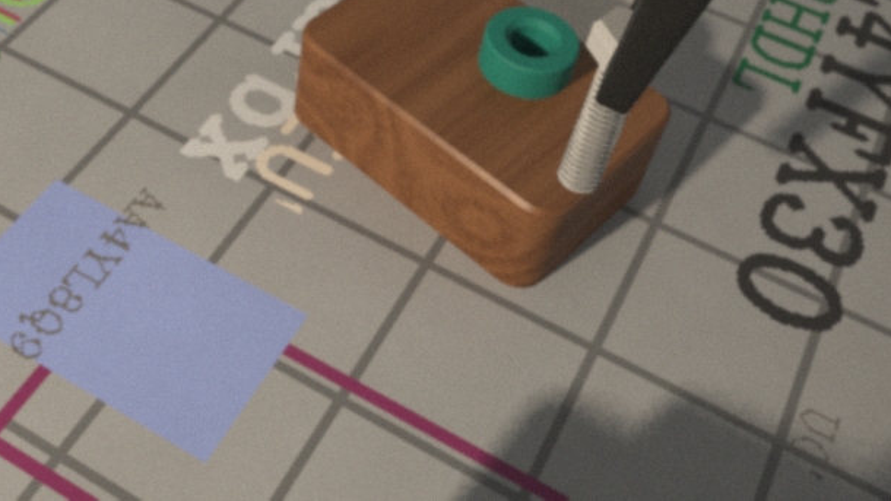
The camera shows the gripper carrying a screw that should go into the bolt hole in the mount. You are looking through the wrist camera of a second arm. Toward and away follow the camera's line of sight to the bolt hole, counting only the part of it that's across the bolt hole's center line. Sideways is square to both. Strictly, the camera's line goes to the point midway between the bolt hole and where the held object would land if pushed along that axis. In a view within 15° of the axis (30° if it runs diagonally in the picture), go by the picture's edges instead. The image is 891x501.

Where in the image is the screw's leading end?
(577, 179)
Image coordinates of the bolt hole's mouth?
(533, 37)
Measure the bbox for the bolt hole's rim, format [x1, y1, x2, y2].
[510, 21, 555, 53]
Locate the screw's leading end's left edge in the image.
(557, 172)
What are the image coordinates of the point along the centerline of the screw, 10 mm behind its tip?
(598, 126)
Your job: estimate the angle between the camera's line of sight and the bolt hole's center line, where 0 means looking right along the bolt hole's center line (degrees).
48.1
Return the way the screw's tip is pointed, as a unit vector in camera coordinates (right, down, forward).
[-0.13, 0.75, 0.65]
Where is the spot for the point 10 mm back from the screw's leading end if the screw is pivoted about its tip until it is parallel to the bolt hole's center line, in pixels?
(596, 132)
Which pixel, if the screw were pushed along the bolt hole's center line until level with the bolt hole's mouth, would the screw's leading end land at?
(562, 218)
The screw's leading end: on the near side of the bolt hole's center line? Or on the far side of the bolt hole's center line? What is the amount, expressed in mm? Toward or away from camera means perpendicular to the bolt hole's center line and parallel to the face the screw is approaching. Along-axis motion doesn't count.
35 mm to the near side
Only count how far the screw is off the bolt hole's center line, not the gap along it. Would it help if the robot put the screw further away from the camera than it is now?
Yes
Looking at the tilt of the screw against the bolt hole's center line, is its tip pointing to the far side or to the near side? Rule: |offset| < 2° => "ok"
near side
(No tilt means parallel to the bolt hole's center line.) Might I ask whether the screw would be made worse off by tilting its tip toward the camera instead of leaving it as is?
Yes
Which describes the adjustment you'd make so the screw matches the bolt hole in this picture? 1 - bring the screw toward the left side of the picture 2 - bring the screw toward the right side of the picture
1
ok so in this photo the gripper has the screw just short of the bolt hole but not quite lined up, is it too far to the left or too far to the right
too far to the right
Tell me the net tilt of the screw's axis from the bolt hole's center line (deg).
7.1
